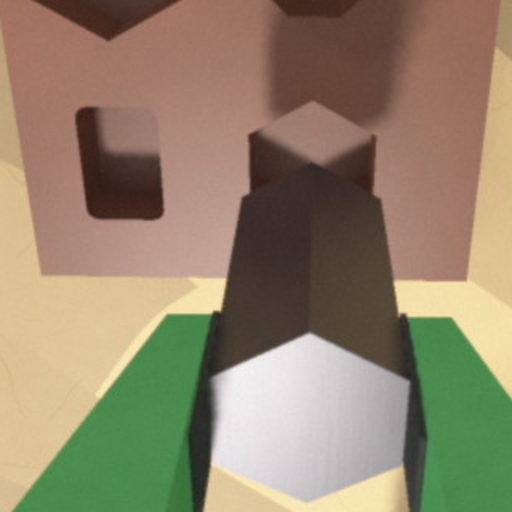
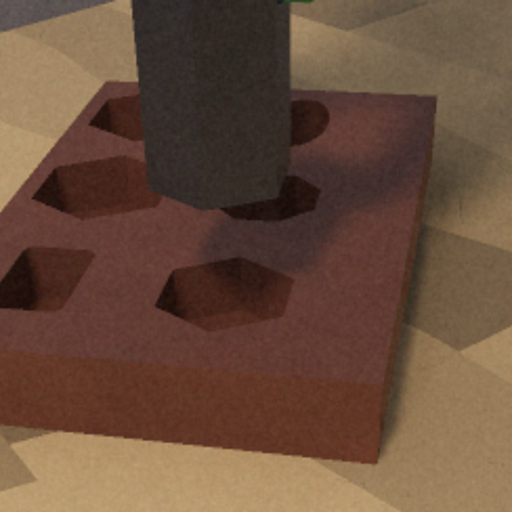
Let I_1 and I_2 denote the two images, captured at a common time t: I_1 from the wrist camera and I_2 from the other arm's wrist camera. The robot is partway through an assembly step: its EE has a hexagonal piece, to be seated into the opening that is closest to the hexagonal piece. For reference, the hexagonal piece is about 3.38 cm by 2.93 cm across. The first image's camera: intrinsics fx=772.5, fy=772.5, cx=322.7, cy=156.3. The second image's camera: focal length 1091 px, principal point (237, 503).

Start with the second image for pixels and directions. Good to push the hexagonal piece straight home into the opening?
Yes. It's lined up and straight, so slide it straight in.
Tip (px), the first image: (310, 232)
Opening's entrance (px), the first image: (312, 168)
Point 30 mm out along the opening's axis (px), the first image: (310, 230)
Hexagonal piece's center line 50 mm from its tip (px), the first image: (308, 399)
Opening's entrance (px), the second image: (225, 292)
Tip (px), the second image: (220, 177)
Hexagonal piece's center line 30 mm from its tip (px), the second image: (214, 41)
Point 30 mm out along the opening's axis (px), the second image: (220, 176)
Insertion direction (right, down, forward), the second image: [0.03, 0.75, 0.66]
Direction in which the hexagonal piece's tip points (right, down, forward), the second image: [0.03, 0.75, 0.66]
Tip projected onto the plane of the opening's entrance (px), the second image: (225, 293)
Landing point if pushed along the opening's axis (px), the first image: (312, 170)
